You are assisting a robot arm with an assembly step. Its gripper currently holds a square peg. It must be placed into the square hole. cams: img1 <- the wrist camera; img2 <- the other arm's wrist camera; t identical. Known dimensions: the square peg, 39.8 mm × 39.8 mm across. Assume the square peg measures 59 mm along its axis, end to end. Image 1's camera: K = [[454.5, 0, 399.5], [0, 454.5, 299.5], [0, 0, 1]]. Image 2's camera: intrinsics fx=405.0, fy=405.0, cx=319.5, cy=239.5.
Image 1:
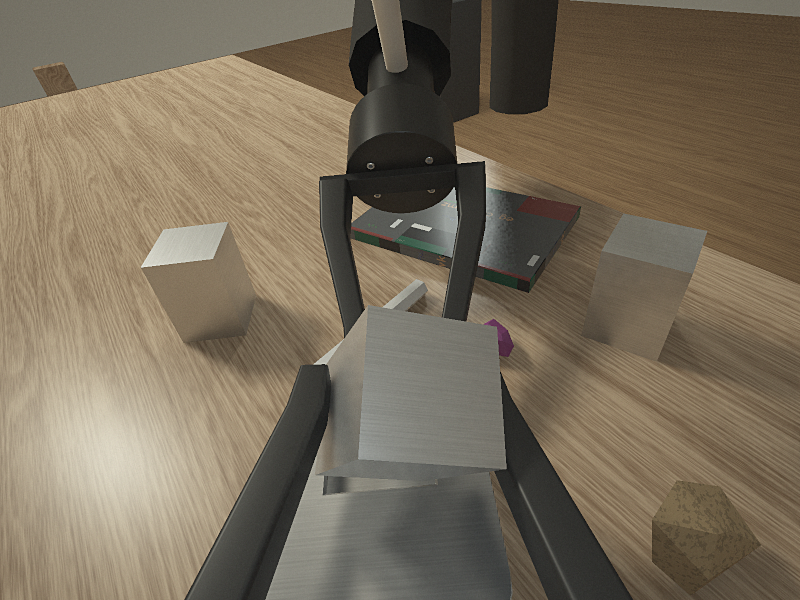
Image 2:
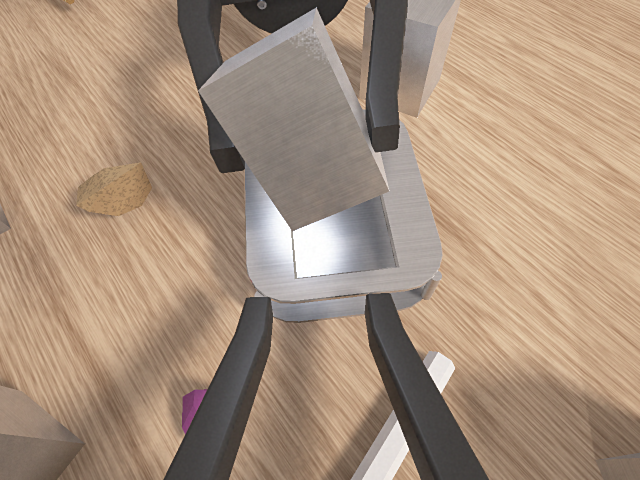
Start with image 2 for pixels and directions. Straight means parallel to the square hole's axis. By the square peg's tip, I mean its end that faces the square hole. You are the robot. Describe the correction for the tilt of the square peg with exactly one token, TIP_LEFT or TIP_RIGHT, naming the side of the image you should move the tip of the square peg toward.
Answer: TIP_LEFT
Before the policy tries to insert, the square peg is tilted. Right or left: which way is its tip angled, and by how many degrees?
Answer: Right, 26 degrees
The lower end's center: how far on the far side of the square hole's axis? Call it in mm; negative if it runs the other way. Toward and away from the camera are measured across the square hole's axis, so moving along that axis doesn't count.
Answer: 6.6
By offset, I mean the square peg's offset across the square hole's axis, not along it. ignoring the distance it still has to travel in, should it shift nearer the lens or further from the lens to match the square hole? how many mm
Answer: nearer the lens, 6.6 mm
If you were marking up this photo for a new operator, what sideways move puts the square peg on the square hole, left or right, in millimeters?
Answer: Right, 1.1 mm
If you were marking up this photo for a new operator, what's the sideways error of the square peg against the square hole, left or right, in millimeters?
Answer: Left, 1.1 mm
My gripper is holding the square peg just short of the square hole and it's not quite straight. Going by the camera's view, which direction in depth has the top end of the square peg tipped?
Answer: Away from the camera
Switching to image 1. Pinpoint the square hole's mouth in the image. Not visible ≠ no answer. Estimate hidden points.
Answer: x=379, y=439
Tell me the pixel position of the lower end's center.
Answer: x=373, y=421
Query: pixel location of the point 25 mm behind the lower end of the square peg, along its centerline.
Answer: x=394, y=409
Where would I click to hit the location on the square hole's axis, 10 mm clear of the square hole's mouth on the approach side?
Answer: x=376, y=425
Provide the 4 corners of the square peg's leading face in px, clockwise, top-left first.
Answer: x=326, y=364, x=422, y=376, x=421, y=481, x=314, y=475
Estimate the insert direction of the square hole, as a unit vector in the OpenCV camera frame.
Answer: [0.09, 0.76, 0.65]
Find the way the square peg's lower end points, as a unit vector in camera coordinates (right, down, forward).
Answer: [-0.33, 0.39, 0.86]
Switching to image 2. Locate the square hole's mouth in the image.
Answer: x=340, y=228
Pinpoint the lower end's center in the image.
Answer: x=338, y=186
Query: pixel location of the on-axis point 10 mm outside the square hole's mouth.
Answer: x=340, y=216
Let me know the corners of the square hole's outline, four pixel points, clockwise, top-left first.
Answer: x=289, y=195, x=378, y=186, x=396, y=265, x=296, y=276
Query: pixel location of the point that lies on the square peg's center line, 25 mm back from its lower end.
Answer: x=309, y=133
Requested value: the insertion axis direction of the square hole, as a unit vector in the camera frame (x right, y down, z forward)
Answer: [0.03, 0.50, 0.87]
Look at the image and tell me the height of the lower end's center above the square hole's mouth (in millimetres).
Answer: 22.2
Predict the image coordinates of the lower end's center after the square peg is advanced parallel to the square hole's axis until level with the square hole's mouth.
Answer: x=337, y=216
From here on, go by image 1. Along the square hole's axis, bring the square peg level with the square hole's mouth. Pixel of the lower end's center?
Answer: x=380, y=453
